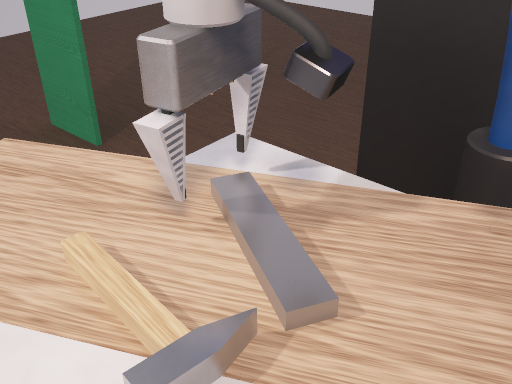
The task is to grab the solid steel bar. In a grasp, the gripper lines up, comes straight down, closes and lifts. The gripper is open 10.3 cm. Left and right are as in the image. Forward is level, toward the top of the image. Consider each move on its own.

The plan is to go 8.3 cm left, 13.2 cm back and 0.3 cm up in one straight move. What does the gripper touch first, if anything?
Nothing

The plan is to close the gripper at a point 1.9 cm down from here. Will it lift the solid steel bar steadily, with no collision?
No

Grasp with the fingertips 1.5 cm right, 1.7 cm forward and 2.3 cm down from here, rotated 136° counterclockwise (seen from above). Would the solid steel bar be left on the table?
Yes

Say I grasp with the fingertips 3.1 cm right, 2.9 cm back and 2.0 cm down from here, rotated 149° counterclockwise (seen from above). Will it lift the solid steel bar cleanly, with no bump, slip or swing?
No.

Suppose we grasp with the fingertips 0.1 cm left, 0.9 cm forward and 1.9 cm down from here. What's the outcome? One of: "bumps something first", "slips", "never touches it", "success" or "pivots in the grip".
slips

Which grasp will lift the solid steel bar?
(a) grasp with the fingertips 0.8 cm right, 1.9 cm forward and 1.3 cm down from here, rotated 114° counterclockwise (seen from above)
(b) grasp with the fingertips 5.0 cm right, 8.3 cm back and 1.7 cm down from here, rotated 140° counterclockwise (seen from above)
(b)

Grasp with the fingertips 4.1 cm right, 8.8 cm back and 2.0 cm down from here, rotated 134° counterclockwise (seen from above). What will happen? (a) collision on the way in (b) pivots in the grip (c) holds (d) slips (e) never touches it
c

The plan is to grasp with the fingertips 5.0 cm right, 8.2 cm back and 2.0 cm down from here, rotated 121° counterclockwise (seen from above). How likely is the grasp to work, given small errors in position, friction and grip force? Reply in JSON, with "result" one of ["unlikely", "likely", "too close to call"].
{"result": "too close to call"}

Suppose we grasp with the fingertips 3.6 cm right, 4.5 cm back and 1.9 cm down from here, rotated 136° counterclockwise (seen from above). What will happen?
It swings in the fingers, since they grip too far from its center of mass.

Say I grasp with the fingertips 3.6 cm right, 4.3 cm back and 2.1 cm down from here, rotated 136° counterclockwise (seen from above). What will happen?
It swings in the fingers, since they grip too far from its center of mass.

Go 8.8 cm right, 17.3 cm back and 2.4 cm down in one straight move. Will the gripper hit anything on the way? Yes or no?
Yes

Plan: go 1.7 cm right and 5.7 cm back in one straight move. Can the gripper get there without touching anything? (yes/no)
yes
